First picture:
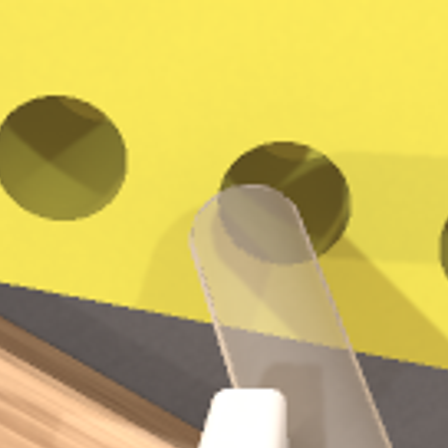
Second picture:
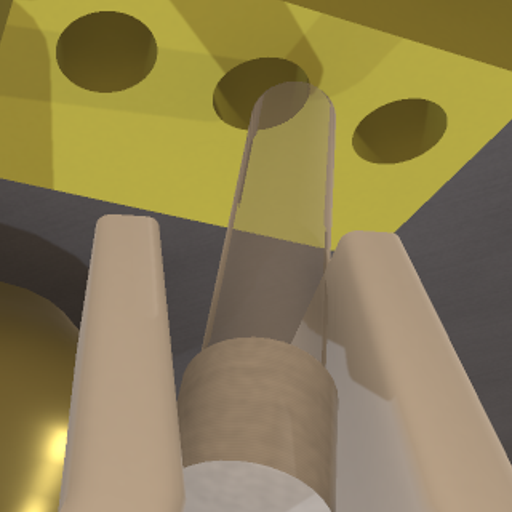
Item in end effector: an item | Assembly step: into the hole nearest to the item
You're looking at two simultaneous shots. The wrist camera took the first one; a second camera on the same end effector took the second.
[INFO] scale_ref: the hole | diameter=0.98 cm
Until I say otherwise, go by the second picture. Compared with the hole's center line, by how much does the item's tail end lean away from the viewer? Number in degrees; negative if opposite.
-21
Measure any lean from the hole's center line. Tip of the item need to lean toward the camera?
Yes
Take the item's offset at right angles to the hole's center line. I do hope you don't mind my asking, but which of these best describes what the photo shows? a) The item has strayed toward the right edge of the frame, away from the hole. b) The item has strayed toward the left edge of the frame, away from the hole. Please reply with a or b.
a
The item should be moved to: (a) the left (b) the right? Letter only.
a
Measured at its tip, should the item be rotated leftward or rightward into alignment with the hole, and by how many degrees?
Leftward, 8°
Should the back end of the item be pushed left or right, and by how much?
Right, 8°
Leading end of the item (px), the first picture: [242, 225]
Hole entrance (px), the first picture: [284, 203]
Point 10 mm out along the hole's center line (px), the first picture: [276, 259]
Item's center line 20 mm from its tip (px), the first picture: [309, 415]
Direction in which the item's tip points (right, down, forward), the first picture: [-0.28, -0.56, 0.78]
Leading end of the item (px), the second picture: [293, 116]
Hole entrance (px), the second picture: [260, 95]
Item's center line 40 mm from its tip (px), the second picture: [257, 401]
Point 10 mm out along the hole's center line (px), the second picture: [273, 169]
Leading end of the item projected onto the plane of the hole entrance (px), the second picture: [289, 94]
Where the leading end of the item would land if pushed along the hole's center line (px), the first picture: [246, 209]
